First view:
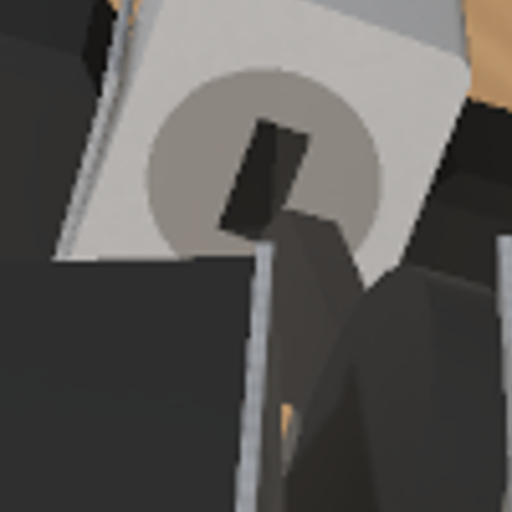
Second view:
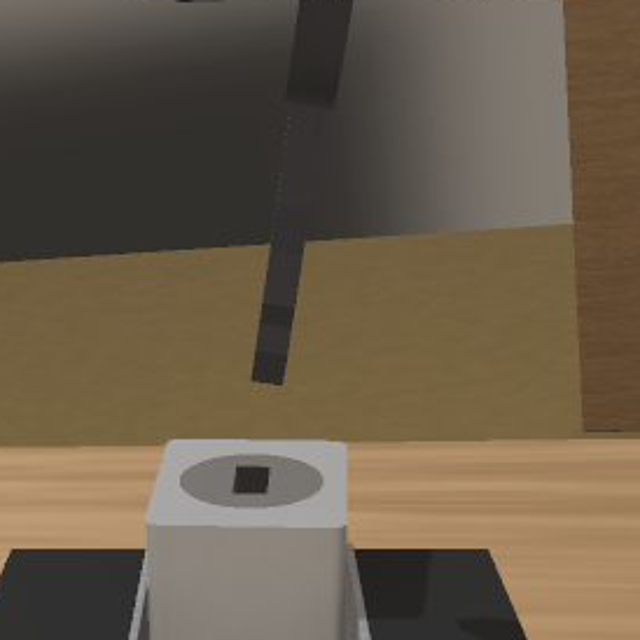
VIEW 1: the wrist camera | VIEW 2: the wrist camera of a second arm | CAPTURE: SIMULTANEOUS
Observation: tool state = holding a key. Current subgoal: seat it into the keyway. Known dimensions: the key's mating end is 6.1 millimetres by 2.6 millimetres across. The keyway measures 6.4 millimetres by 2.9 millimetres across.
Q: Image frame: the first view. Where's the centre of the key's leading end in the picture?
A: (283, 251)

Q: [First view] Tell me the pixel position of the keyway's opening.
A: (264, 182)

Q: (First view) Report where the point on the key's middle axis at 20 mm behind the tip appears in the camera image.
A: (343, 406)

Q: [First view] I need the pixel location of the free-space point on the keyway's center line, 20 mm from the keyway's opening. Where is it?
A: (252, 321)

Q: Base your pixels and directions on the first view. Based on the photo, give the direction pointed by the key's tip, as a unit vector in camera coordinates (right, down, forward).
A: [-0.15, -0.41, 0.90]

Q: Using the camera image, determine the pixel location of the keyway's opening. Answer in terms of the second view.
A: (251, 480)

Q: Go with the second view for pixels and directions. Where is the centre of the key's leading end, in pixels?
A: (267, 380)

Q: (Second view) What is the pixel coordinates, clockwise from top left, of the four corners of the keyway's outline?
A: (236, 466), (270, 466), (267, 495), (231, 494)

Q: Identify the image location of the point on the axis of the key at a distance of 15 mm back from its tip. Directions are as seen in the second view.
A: (295, 190)

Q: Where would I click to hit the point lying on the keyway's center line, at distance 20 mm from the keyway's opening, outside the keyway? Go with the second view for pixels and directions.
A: (250, 238)

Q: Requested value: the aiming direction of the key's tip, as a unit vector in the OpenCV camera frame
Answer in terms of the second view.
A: [-0.14, 0.89, 0.43]

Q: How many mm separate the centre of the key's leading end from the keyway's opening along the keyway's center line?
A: 8.7 mm

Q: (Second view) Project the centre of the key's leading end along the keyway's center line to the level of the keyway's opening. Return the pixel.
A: (266, 481)

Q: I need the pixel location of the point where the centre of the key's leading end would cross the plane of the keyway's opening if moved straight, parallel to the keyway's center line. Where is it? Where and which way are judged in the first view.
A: (286, 194)

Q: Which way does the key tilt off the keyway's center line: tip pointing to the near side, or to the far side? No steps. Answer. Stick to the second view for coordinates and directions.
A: near side

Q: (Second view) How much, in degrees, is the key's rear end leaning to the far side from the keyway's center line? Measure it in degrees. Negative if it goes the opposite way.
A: 2

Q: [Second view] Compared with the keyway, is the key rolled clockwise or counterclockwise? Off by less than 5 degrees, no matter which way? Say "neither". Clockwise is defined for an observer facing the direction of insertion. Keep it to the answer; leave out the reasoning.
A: neither

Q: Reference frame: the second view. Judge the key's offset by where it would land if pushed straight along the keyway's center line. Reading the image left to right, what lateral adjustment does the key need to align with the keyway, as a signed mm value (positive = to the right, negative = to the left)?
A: -1.3 mm

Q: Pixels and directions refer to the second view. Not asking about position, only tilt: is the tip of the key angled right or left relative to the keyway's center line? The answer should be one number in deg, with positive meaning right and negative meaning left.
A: -8

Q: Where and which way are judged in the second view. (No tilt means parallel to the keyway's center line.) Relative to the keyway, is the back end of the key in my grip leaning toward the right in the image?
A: Yes

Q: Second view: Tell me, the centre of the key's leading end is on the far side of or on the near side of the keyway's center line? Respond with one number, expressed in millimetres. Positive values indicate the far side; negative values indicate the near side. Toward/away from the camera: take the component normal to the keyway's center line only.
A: -0.2

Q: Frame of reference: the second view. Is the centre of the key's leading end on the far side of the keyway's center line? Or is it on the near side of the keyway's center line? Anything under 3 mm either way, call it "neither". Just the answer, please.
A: neither
